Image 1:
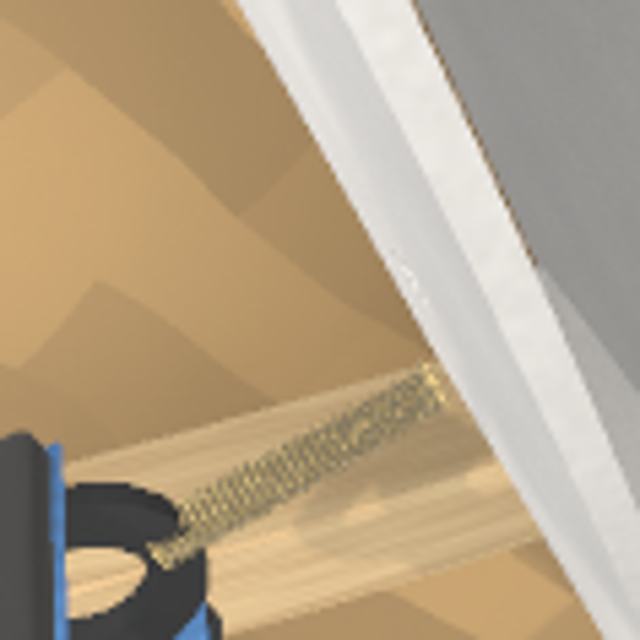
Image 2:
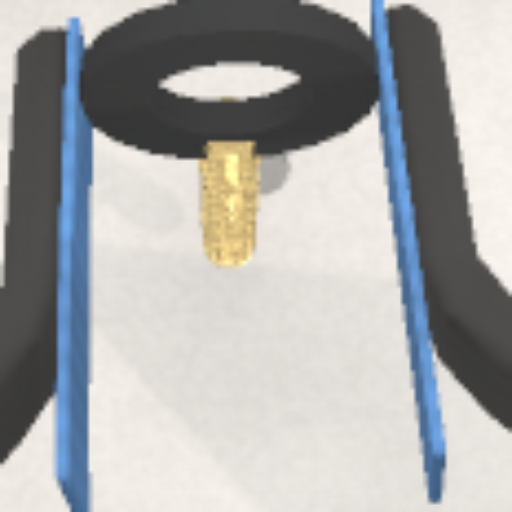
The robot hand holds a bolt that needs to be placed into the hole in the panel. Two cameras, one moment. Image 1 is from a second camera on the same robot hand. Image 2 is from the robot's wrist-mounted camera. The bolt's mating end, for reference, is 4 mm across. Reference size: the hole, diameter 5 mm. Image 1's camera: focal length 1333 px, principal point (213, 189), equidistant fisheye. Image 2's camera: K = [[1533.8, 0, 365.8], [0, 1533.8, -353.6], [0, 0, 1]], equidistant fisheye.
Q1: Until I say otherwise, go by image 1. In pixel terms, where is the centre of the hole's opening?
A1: (412, 281)
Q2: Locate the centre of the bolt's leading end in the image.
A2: (438, 385)
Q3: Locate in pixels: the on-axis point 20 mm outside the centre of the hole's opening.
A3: (166, 421)
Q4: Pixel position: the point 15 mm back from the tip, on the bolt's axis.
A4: (244, 495)
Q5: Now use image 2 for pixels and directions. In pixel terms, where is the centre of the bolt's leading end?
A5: (229, 244)
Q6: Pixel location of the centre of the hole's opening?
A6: (256, 165)
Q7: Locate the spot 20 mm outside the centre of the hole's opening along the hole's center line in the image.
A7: (257, 44)
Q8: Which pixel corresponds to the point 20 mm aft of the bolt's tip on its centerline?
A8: (229, 137)
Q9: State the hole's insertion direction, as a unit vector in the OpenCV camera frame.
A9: [-0.06, 0.69, 0.72]
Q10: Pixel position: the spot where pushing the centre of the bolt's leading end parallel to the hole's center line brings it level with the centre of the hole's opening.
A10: (229, 254)
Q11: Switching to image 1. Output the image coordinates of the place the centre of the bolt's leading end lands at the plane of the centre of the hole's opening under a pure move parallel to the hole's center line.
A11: (465, 369)
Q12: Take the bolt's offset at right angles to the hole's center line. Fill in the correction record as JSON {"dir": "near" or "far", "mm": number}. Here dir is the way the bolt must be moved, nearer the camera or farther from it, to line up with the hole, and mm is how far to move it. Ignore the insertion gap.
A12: {"dir": "far", "mm": 3.6}
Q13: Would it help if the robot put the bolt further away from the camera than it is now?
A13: Yes
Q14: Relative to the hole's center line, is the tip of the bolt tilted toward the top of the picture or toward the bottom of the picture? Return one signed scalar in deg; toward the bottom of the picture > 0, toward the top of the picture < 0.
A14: -0.2
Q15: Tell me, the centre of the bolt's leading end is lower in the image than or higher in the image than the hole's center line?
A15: Lower
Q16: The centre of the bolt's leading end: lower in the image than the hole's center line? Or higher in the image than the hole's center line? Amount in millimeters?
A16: 7.1 mm lower
